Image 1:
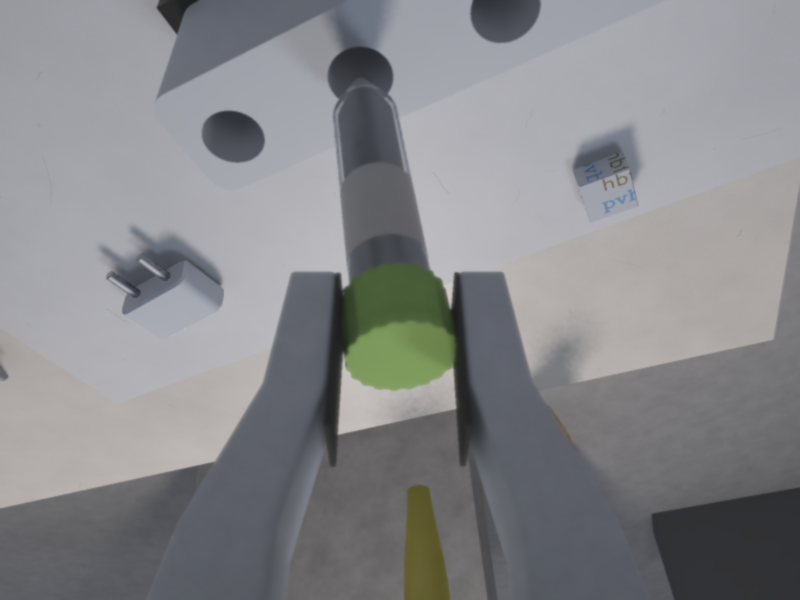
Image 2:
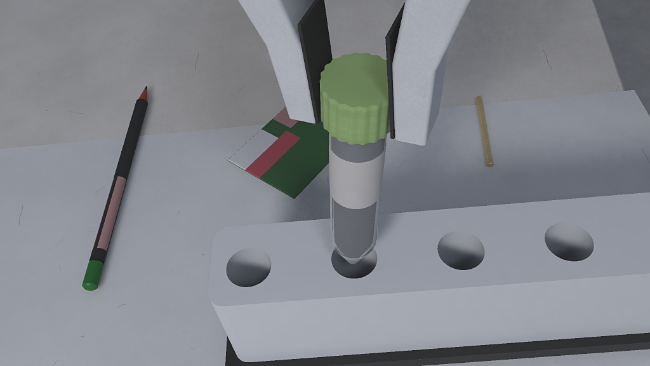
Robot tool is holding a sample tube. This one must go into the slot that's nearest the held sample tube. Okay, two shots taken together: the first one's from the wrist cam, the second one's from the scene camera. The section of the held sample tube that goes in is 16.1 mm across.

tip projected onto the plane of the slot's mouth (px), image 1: (360, 82)
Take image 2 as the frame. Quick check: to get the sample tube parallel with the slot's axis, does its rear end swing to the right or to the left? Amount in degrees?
3.2° left
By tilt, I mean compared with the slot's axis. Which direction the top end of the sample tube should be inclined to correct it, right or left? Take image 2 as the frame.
It should be inclined to the left.
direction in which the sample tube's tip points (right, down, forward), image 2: [0.02, 0.61, 0.79]
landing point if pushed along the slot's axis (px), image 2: (352, 261)
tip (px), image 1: (360, 84)
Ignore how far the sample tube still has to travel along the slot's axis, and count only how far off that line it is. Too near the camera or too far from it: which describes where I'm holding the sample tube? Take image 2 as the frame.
Too near the camera.
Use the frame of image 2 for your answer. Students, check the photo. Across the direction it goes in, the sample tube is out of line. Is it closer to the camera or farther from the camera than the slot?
Closer
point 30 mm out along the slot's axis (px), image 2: (351, 210)
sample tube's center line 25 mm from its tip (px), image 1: (369, 141)
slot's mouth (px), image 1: (360, 77)
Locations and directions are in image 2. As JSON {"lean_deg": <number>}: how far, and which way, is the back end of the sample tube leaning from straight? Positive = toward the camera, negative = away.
{"lean_deg": 1.7}
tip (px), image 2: (352, 259)
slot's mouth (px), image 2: (354, 258)
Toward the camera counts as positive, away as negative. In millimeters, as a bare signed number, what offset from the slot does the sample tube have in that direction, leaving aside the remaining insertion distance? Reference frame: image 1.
-1.2
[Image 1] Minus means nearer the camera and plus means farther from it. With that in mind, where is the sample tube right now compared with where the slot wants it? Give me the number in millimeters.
+1.2 mm
